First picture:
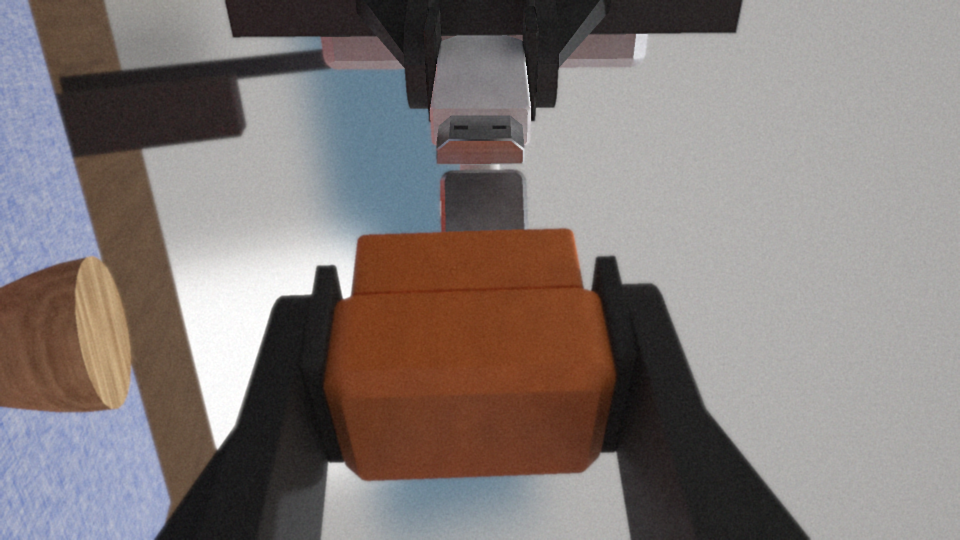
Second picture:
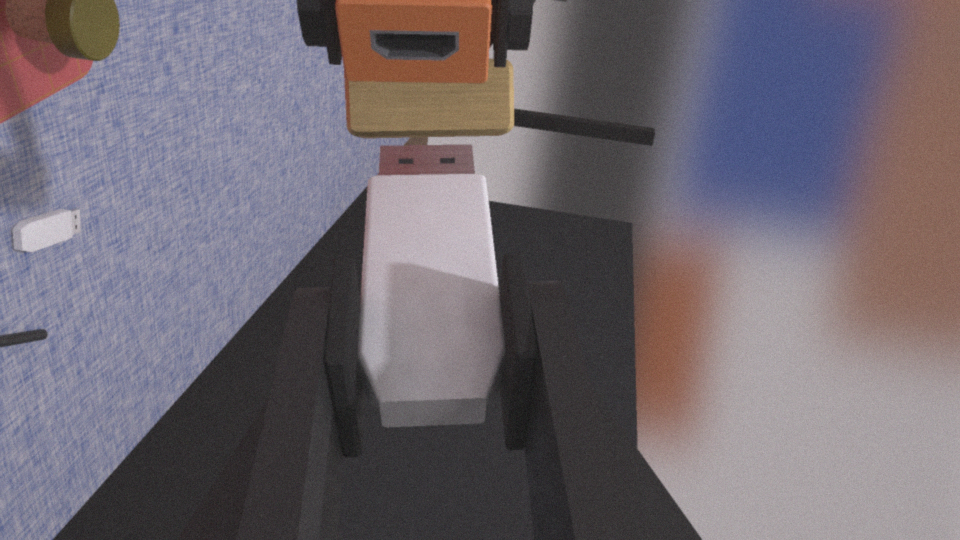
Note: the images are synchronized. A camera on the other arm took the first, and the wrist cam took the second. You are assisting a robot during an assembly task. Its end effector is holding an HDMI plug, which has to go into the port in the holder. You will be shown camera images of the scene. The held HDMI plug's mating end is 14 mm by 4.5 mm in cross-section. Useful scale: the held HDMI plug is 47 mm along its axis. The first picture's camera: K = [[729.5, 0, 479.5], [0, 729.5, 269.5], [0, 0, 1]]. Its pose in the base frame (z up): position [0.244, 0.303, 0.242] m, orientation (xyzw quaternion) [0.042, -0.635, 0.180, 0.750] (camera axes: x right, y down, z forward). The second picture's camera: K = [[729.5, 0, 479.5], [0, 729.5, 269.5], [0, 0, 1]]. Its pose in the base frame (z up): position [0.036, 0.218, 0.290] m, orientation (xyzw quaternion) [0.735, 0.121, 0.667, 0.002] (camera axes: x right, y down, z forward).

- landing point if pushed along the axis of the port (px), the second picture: (430, 43)
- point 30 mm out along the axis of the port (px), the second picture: (408, 167)
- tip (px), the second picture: (426, 156)
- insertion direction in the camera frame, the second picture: [-0.02, -0.81, 0.59]
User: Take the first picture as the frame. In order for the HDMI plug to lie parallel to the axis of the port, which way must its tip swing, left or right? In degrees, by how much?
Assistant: right, 2°
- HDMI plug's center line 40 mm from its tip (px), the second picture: (432, 362)
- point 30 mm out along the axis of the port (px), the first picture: (462, 143)
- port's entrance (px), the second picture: (415, 45)
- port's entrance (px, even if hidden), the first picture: (467, 278)
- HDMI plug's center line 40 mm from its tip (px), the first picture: (481, 59)
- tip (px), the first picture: (480, 152)
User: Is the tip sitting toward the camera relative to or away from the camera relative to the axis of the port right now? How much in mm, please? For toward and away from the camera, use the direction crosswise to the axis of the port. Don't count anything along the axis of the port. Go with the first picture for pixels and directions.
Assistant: away, 1 mm
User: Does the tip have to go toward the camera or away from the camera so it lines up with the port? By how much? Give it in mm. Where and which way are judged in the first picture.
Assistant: toward, 1 mm
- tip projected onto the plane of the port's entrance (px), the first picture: (487, 280)
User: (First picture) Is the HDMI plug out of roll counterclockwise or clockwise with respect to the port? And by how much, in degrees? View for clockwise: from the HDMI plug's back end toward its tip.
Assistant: 0°
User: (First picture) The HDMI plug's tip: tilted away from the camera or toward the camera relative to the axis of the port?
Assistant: toward
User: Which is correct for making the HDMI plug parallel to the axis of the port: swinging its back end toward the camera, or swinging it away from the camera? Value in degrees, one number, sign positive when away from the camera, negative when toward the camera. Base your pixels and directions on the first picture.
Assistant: -8
